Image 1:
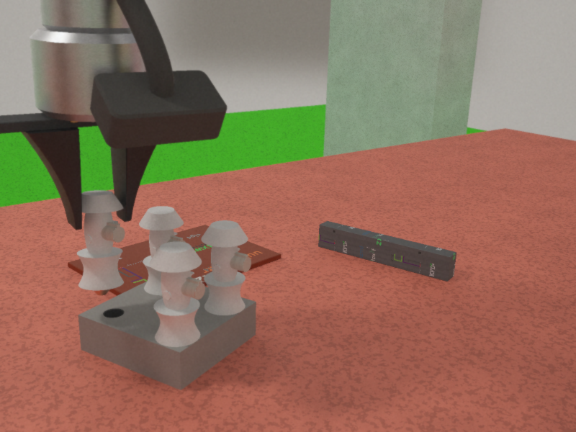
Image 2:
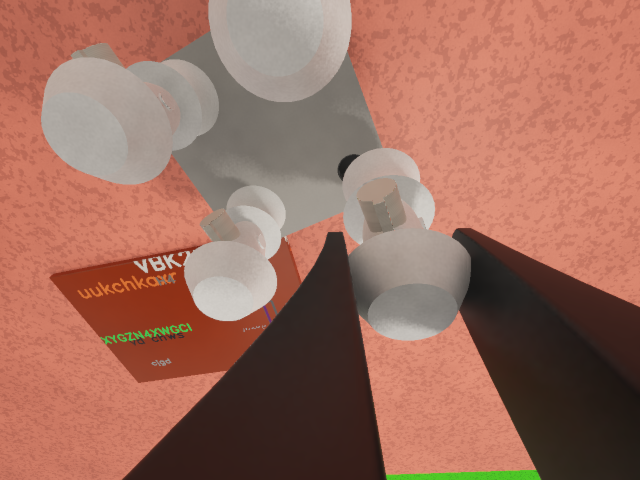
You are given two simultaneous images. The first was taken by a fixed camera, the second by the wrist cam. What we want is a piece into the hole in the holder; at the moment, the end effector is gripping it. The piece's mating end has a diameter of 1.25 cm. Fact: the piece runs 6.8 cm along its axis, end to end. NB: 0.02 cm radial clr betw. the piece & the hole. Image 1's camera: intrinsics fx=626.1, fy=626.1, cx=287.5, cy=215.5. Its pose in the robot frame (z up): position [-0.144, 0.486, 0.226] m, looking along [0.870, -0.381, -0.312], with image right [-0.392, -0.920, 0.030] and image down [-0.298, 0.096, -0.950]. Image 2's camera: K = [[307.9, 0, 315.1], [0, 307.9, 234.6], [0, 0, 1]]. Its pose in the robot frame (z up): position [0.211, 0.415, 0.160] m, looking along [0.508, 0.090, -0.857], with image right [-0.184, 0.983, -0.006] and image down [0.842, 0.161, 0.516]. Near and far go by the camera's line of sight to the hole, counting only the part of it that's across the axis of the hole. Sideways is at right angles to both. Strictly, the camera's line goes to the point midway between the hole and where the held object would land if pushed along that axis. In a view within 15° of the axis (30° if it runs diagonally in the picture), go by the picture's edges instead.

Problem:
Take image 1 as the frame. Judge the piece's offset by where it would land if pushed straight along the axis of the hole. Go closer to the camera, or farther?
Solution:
Farther.
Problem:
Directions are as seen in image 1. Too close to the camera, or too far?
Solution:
Too close.
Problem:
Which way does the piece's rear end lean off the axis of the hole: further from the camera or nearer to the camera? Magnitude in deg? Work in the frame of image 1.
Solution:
further, 6°
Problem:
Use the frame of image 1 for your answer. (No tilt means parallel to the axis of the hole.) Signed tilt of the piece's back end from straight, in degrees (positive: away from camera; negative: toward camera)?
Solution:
+6°
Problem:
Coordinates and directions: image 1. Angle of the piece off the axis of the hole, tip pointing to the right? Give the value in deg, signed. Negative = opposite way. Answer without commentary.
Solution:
-1
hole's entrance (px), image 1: (113, 313)
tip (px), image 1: (101, 294)
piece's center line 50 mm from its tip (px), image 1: (98, 220)
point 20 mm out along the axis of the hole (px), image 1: (112, 286)
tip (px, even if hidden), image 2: (378, 176)
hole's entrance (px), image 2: (353, 169)
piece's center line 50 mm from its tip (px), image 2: (398, 260)
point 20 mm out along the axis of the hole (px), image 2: (358, 186)
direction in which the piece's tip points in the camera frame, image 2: [0.06, -0.59, 0.80]
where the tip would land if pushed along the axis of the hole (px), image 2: (371, 162)
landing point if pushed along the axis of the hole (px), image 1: (103, 317)
